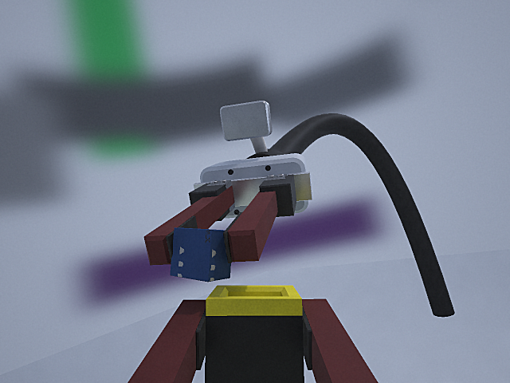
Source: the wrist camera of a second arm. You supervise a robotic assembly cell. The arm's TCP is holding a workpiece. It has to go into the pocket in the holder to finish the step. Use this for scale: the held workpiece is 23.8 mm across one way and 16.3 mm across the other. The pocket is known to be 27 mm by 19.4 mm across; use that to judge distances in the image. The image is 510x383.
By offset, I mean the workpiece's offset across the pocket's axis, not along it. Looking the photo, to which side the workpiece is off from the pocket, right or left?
Left

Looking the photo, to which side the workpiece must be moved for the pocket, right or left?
Right

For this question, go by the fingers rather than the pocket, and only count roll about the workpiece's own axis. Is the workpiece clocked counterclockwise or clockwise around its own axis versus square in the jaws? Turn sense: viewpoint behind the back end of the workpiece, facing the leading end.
Clockwise

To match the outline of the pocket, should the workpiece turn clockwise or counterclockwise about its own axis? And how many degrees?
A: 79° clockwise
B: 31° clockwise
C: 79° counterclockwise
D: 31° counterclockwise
D

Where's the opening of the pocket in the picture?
(254, 291)

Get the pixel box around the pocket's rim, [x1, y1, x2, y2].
[224, 287, 284, 295]

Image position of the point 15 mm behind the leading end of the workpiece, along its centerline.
(202, 245)

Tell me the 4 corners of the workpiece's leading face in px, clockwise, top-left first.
(169, 275), (193, 272), (230, 278), (207, 282)

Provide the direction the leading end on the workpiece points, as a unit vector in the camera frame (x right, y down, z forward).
[-0.05, 0.99, -0.14]

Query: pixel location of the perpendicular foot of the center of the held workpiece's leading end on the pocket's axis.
(254, 276)

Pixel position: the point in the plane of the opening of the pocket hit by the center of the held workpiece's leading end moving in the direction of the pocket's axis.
(199, 292)
